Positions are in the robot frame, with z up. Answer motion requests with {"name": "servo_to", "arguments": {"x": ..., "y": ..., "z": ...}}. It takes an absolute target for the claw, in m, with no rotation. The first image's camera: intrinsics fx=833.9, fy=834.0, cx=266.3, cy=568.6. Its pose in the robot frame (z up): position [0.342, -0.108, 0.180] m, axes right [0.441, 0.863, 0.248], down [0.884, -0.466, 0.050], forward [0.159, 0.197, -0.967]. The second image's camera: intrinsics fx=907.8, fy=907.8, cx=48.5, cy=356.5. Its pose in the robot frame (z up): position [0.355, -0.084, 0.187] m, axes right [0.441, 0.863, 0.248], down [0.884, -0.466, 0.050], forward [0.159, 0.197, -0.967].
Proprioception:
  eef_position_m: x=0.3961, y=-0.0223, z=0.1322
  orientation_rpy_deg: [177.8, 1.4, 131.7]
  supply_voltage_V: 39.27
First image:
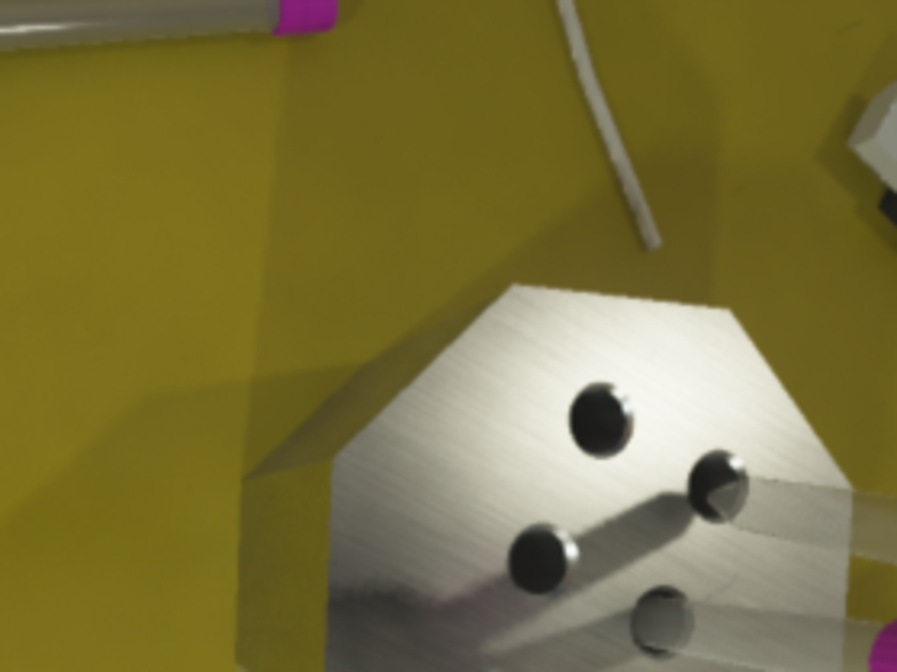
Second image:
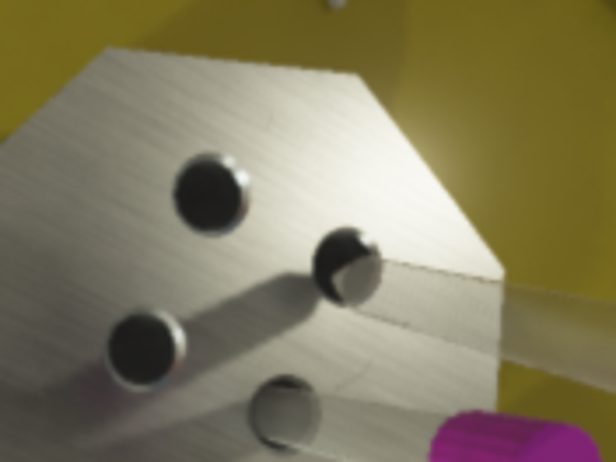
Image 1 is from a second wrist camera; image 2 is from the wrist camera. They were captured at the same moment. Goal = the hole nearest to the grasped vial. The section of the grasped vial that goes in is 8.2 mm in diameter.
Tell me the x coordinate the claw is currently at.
0.3961

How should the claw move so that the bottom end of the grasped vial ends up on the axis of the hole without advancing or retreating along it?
{"name": "servo_to", "arguments": {"x": 0.3956, "y": -0.0194, "z": 0.1322}}
